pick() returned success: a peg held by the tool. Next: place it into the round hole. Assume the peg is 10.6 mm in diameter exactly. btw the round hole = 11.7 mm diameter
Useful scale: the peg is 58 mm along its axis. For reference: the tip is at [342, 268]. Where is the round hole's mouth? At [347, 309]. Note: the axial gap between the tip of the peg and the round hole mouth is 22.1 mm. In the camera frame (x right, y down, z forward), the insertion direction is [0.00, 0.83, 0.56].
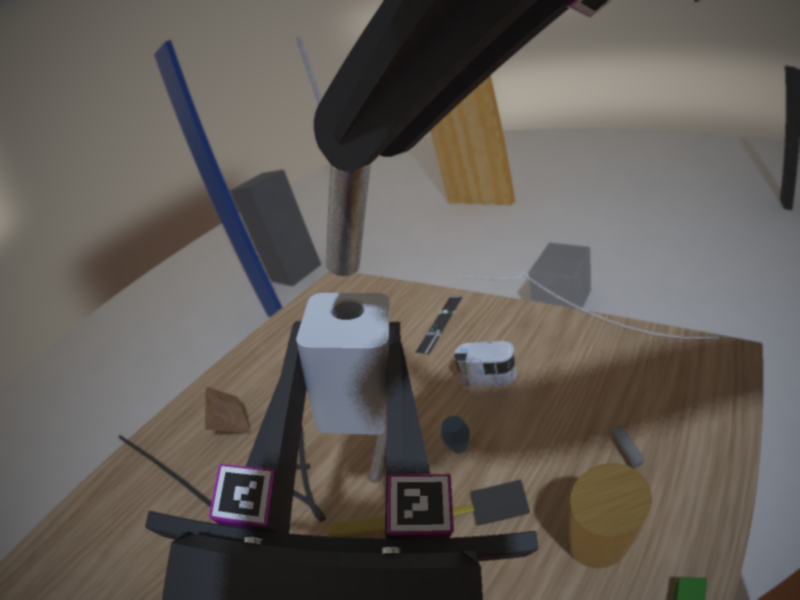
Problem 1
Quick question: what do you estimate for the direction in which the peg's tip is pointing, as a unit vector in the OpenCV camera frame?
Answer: [-0.14, 0.73, 0.67]

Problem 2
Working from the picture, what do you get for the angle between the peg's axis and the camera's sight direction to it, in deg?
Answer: 51.2

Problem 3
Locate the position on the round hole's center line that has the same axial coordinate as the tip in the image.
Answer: [343, 254]

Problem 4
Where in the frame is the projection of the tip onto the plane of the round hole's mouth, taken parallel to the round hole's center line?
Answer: [347, 324]

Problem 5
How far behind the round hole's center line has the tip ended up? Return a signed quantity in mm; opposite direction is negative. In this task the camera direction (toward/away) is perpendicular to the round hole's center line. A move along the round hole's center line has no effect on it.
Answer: -9.1

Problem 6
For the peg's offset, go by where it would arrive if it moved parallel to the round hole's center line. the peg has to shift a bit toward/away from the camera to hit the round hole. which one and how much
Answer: away, 9.1 mm

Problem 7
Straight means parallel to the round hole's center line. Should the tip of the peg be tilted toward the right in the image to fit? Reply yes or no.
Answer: yes

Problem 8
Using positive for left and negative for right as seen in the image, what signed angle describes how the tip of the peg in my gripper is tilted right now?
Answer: 6.7°

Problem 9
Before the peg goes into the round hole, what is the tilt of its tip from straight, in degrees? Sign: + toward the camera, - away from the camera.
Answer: -9.6°

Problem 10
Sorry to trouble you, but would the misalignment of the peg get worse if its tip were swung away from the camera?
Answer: Yes

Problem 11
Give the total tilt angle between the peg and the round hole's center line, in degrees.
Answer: 11.7
